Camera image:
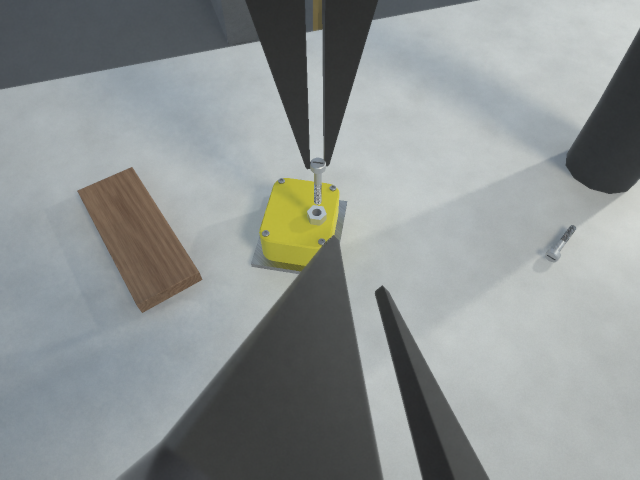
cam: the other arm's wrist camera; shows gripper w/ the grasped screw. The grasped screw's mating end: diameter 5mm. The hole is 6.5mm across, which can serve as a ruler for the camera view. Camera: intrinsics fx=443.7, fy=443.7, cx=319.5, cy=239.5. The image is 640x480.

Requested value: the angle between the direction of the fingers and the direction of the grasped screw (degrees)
5 degrees

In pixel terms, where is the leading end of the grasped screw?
(317, 202)

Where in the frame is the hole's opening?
(316, 212)

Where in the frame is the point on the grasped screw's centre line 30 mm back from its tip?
(317, 170)

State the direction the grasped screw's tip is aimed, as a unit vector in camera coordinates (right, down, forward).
[-0.01, 0.57, 0.82]

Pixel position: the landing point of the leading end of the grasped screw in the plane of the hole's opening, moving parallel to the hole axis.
(317, 212)

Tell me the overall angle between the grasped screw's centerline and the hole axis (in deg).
0 degrees

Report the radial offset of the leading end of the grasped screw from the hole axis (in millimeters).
0.6 mm
